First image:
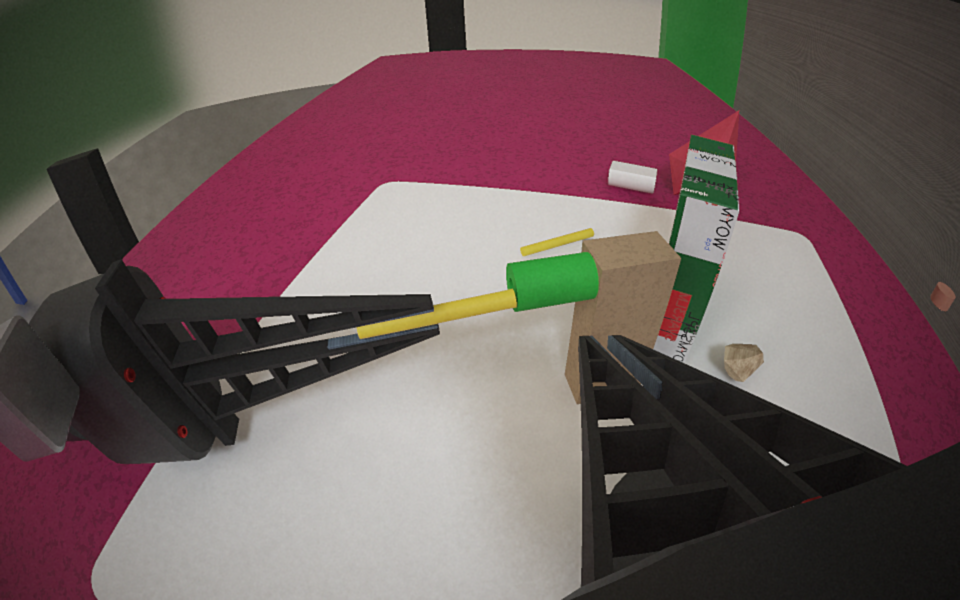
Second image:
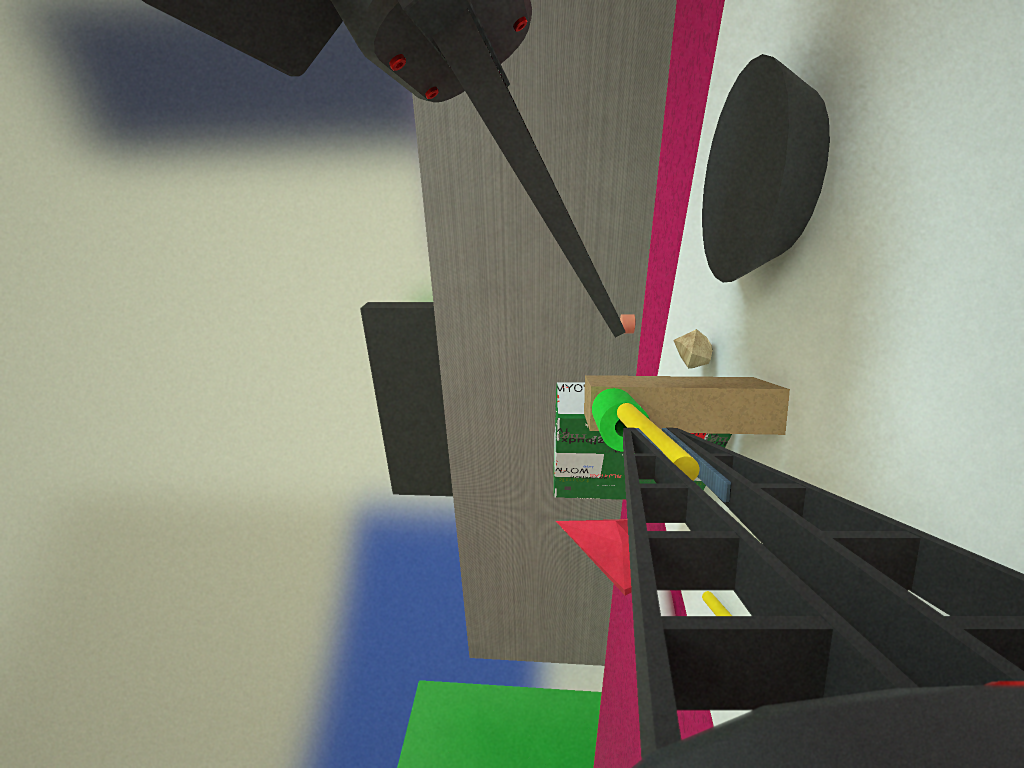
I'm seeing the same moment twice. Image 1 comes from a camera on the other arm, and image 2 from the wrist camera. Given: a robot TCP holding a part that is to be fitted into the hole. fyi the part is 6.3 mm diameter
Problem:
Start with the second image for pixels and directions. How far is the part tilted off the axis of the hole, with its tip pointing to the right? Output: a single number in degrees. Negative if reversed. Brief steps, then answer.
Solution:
Tip at (626, 412)
50 mm back along its center line: (680, 465)
If it were straight, that would be at (663, 461)
The difference has a component of 17.7 px to the right
At about 4.54 px/mm, that's 17.7 / 4.54 = 3.9 mm
Its rear end leans asin(3.9 / 50) = 4° that way, so its tip points to the left
So: -4
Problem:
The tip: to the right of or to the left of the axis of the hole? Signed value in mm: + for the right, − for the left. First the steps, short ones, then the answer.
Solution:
Tip at (626, 412), hole at (625, 427)
Gap along the axis ≈ 0.4 mm
Pushed straight in, it lands at (626, 412)
Its miss has a component of 0.3 px to the right
Scale that way ≈ 3.04 px/mm
Offset = 0.3 / 3.04 = 0.1 mm
So: 0.1
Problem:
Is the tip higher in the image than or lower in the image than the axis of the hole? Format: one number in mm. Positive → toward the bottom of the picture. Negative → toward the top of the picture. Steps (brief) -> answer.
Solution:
Tip at (626, 412), hole at (625, 427)
Gap along the axis ≈ 0.4 mm
Pushed straight in, it lands at (626, 412)
Its miss has a component of 15.4 px toward the top of the picture
Scale that way ≈ 2.92 px/mm
Offset = 15.4 / 2.92 = 5.3 mm
So: -5.3
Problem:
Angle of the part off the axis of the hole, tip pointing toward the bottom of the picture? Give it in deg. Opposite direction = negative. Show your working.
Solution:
Tip at (626, 412)
50 mm back along its center line: (680, 465)
If it were straight, that would be at (663, 461)
The difference has a component of 4.3 px toward the bottom of the picture
At about 4.26 px/mm, that's 4.3 / 4.26 = 1.0 mm
Its rear end leans asin(1.0 / 50) = 1° that way, so its tip points toward the top of the picture
So: -1
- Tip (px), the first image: (514, 298)
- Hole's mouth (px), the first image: (511, 287)
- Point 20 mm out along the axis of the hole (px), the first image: (453, 296)
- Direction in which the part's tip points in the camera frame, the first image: [0.98, -0.20, 0.03]
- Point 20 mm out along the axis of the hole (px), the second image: (636, 444)
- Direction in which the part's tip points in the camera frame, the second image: [0.00, -0.18, 0.98]
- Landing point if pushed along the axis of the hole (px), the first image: (515, 297)
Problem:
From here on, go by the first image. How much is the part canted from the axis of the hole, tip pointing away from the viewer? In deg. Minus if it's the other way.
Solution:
-4
